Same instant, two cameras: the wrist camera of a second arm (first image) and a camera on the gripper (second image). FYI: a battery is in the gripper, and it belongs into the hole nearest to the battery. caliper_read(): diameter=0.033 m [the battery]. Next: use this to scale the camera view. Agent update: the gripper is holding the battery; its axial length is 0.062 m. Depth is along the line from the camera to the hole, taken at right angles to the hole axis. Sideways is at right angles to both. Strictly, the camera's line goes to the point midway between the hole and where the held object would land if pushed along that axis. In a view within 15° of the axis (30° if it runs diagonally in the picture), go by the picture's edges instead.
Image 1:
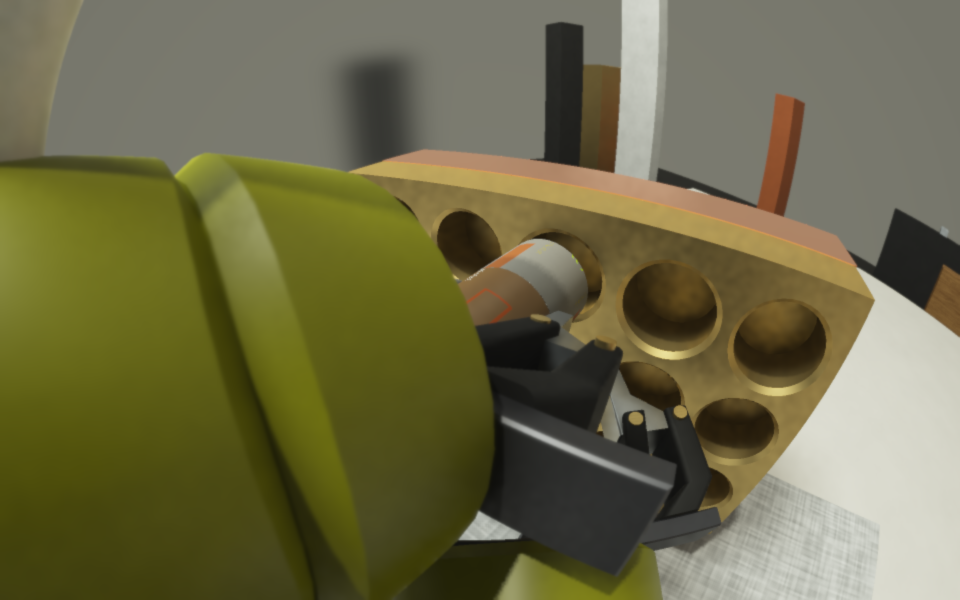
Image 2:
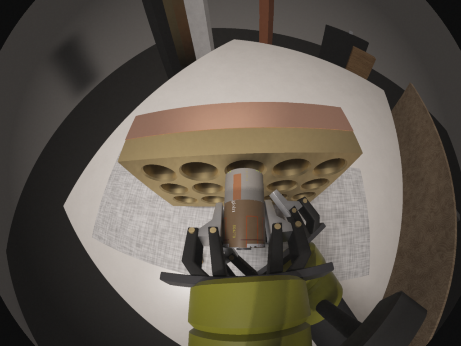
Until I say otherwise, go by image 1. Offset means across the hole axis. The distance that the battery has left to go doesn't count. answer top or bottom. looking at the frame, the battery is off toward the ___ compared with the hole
top
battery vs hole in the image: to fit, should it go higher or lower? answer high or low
low
